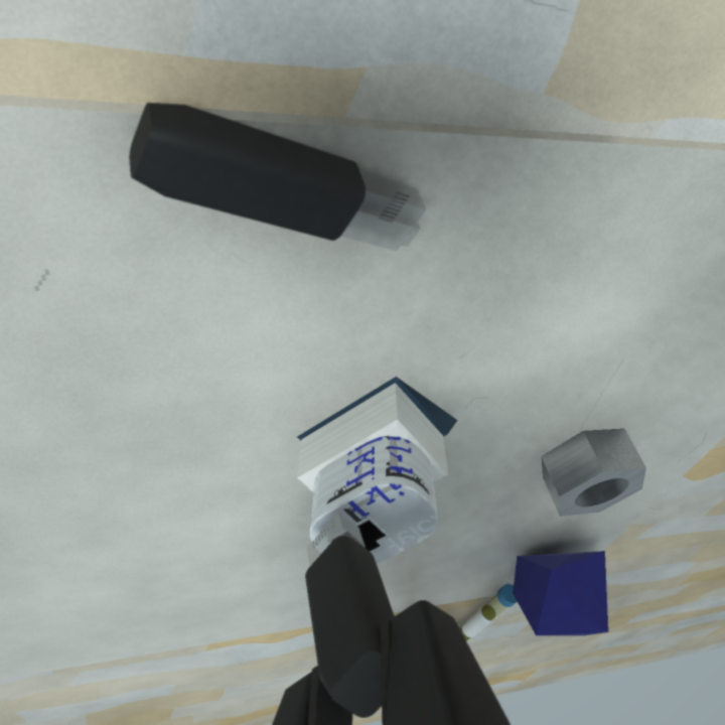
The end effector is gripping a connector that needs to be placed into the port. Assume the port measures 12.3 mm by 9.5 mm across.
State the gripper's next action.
Tilt the connector's back end 8° to the left and 21° away from the viewer, pivoting on its tip. Roll it 10° clockwise, as seen from its back end. Shift the connector 6.5 mm to the right and 8.4 mm away from the viewer. Then guide it straight in.

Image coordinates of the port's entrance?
(358, 537)

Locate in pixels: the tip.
(332, 537)

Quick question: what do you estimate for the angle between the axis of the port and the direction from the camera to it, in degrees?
47

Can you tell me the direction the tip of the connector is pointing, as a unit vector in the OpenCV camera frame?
[-0.15, -0.21, 0.97]

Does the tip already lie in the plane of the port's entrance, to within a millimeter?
no

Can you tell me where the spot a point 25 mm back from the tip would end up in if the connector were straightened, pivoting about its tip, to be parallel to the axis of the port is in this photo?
(328, 626)
